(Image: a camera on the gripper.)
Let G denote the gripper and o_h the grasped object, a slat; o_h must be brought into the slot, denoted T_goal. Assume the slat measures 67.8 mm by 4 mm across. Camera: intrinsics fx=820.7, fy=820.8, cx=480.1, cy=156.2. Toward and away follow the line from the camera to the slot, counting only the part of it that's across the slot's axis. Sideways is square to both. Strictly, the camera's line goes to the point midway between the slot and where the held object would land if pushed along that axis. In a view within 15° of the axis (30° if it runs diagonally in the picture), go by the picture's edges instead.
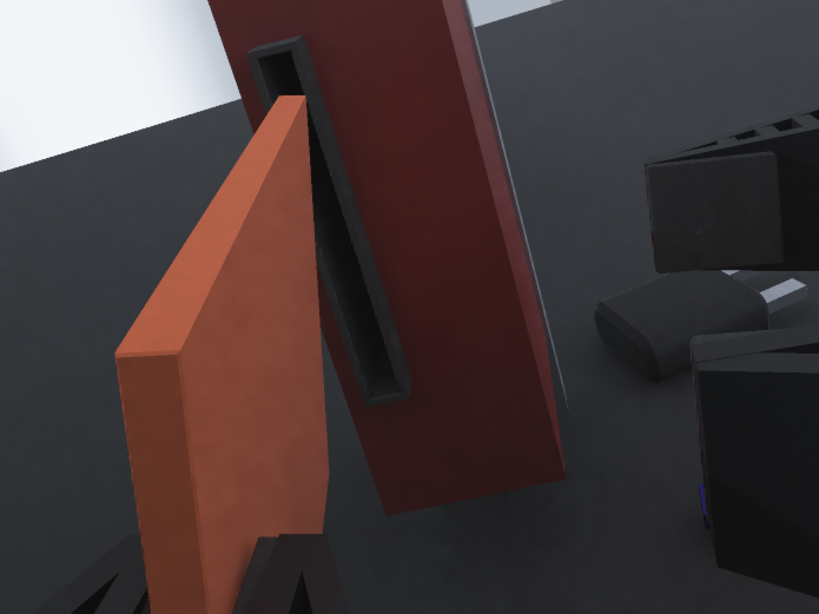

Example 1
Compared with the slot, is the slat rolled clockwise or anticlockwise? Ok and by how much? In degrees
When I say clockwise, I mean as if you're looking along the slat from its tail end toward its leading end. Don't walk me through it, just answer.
14 degrees clockwise
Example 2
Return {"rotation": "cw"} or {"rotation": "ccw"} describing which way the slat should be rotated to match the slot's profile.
{"rotation": "ccw"}
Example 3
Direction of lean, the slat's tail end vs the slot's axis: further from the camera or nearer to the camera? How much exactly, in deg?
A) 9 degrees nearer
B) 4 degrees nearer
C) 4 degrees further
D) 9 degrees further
B
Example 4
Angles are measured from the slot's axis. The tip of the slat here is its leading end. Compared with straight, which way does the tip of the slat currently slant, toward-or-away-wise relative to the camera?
Away from the camera
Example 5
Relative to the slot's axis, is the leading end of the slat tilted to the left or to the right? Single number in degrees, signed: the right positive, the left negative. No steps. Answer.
-5
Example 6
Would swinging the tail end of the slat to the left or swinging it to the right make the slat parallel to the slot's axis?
Left
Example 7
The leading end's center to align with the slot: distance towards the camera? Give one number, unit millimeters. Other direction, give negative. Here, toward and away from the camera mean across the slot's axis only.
3.4
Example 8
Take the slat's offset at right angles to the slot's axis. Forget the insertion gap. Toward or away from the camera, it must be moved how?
Toward the camera
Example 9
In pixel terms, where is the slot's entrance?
(333, 237)
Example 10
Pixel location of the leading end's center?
(306, 297)
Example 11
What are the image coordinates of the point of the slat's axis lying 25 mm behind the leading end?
(287, 378)
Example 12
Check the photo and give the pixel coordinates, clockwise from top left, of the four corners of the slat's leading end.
(279, 95), (306, 94), (329, 471), (306, 473)
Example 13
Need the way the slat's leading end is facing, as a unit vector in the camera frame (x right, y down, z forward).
[-0.10, -0.28, 0.96]
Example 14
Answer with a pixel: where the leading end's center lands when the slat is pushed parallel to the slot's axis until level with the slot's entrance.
(325, 252)
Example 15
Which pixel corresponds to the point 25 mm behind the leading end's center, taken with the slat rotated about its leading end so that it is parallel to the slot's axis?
(268, 383)
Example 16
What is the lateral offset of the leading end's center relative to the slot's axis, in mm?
3.4
